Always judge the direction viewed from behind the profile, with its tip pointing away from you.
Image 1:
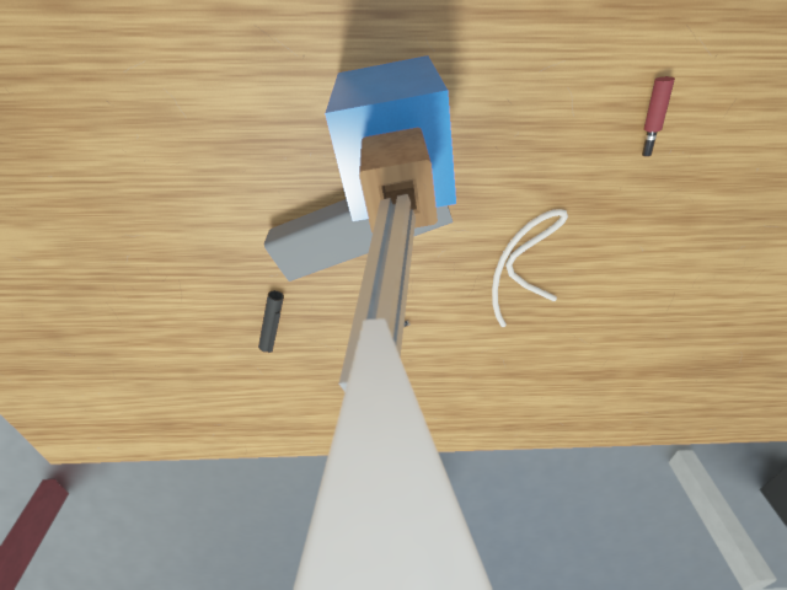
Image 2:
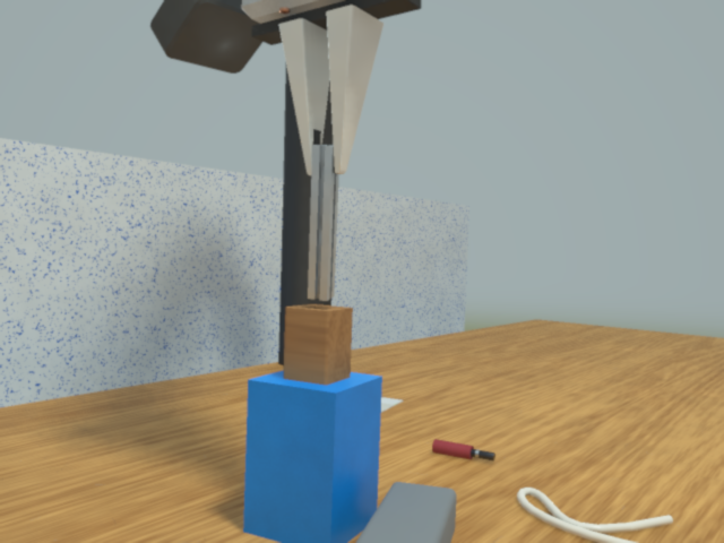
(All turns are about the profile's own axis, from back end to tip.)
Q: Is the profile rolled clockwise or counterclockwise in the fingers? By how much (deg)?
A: 16.5° counterclockwise
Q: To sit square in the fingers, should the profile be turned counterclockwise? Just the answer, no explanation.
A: No
